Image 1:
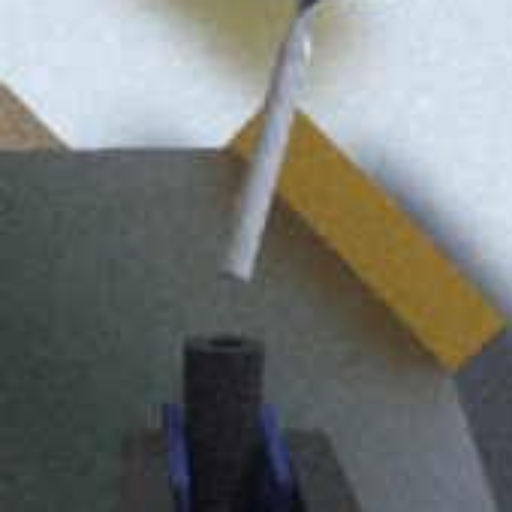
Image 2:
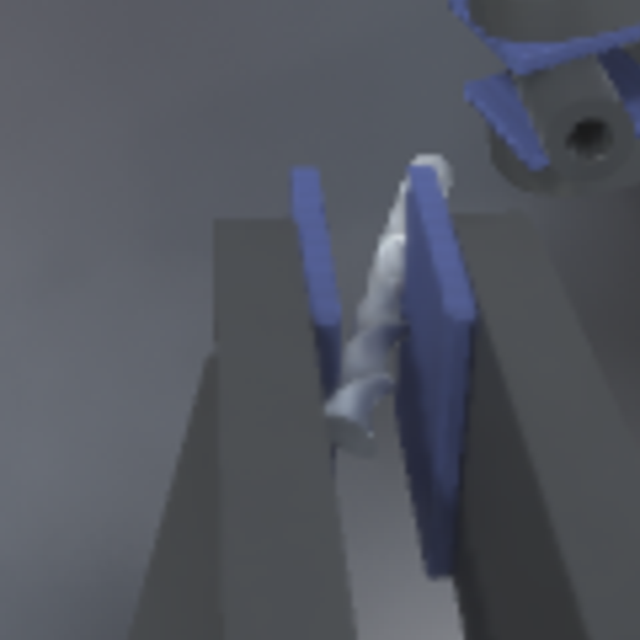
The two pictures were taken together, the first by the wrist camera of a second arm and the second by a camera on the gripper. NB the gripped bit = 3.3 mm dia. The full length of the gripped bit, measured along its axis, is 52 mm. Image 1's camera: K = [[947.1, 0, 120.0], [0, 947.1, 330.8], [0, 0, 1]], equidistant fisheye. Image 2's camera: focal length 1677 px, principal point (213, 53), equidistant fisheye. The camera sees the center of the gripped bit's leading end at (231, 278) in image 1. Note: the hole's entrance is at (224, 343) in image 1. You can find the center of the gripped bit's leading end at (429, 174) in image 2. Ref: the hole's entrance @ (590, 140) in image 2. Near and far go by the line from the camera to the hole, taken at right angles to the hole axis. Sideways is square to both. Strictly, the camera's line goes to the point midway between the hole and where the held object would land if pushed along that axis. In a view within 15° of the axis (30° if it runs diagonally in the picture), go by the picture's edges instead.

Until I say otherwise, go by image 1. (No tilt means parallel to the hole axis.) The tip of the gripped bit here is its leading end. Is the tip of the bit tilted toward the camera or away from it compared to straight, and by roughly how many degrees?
Toward the camera, 11.3°

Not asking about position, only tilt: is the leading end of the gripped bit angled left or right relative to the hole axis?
Left

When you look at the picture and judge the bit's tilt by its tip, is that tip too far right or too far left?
The tip is too far left.

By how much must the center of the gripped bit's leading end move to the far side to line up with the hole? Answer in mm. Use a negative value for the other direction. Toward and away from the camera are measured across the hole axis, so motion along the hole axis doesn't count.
-13.3

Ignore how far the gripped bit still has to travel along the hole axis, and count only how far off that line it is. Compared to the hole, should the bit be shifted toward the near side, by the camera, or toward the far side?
Toward the near side, 13.3 mm.

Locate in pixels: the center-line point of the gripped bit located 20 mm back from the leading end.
(282, 94)

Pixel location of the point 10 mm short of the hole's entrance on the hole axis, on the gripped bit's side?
(228, 231)

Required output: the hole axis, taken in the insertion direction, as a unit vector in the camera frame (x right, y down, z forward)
[-0.01, 0.98, 0.21]

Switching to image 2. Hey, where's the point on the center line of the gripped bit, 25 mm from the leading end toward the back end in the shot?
(400, 267)

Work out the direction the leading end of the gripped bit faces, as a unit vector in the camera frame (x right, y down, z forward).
[0.19, -0.16, 0.97]

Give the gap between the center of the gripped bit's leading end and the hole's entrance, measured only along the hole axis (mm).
3.8

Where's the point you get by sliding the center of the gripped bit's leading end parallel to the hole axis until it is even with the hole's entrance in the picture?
(422, 151)

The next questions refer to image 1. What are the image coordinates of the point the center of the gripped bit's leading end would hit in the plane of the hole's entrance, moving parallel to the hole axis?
(230, 315)

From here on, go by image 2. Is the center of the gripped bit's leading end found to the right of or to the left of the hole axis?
Left

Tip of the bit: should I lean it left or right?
Left.

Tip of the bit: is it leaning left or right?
Right.

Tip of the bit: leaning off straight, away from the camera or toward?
Away
